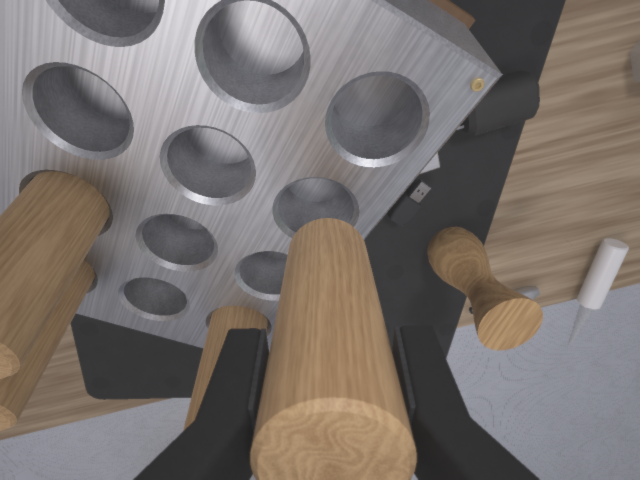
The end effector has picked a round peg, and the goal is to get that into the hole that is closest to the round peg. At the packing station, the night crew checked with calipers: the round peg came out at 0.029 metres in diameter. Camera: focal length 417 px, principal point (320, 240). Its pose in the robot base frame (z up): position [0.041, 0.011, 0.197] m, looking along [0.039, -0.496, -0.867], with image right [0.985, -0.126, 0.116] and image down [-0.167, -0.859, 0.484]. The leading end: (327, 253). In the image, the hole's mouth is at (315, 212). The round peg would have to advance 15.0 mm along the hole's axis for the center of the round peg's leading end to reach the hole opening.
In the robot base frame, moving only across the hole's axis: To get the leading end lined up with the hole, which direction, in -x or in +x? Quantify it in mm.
-x, 4 mm
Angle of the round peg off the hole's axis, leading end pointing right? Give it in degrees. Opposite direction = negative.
0
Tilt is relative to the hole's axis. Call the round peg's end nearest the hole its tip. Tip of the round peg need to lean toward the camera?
Yes
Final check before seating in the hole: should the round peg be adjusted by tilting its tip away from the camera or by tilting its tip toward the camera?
It should be adjusted by tilting its tip 21° toward the camera.
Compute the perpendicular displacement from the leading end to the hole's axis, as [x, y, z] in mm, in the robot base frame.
[-3.9, 7.4, 1.1]
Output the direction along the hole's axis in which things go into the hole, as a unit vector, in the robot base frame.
[0.16, 0.23, -0.96]
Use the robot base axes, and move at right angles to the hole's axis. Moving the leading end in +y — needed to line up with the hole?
Yes
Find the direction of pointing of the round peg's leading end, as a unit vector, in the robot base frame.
[0.10, -0.14, -0.99]
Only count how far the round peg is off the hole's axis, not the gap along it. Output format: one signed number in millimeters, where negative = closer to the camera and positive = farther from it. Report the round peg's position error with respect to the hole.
7
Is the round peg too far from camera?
Yes
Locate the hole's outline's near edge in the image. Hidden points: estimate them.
(315, 181)
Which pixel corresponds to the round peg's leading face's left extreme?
(292, 252)
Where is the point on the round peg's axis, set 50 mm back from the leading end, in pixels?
(329, 331)
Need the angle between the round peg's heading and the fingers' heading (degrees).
11°
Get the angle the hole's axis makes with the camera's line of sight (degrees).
40°
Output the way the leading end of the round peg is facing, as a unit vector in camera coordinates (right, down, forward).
[0.01, -0.38, 0.93]
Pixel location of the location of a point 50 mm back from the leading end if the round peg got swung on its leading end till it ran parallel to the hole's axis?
(327, 377)
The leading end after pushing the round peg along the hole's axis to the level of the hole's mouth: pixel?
(327, 226)
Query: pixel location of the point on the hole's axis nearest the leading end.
(314, 239)
